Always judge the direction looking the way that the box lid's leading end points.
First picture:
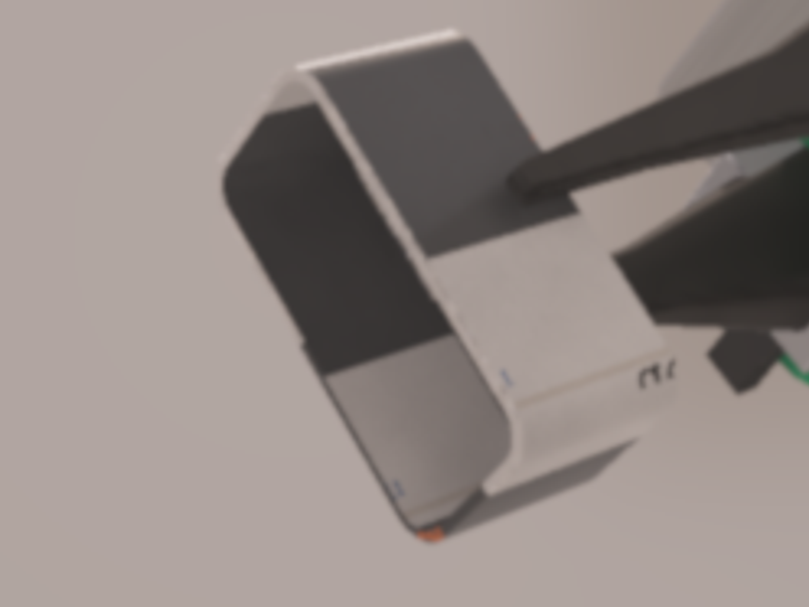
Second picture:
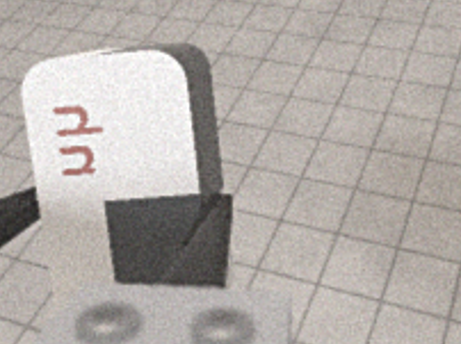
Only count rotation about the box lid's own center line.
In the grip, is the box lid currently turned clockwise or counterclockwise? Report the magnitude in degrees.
counterclockwise, 7.0°
